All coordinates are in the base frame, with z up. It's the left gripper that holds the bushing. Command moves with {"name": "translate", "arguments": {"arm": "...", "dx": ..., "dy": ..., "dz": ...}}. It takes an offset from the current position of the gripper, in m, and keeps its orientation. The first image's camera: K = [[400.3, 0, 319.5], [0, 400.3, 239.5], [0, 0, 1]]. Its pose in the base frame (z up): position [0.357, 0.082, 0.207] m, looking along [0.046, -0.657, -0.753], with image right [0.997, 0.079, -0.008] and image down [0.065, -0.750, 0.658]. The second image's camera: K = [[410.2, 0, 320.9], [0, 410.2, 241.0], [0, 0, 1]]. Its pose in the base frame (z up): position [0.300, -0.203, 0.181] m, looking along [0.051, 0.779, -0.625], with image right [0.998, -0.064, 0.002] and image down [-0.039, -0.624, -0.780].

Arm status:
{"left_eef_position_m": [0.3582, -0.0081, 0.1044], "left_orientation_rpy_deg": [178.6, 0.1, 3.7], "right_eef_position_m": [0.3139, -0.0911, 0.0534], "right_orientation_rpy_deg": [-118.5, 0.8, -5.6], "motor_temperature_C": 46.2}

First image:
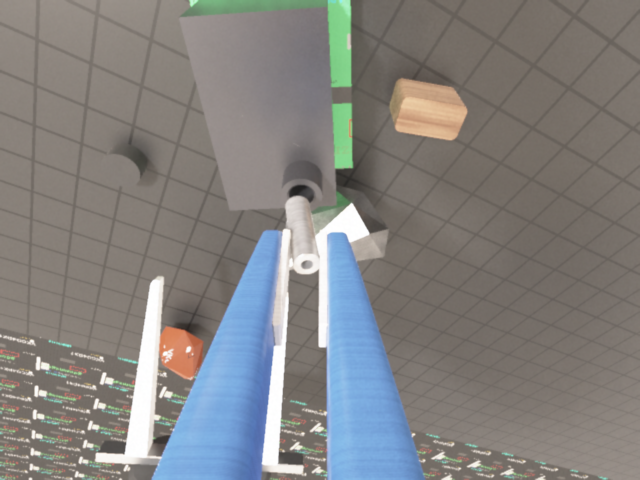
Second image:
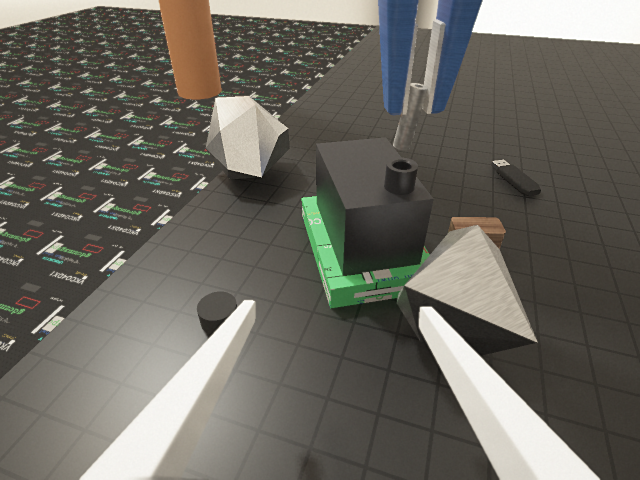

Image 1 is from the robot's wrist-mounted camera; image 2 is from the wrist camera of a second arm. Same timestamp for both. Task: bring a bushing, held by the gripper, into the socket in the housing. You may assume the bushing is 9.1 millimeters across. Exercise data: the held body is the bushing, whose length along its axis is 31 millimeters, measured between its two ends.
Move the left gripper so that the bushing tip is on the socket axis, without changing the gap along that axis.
{"name": "translate", "arguments": {"arm": "left", "dx": 0.0012, "dy": -0.0022, "dz": 0.0000}}
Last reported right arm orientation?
[-118.5, 0.8, -5.6]
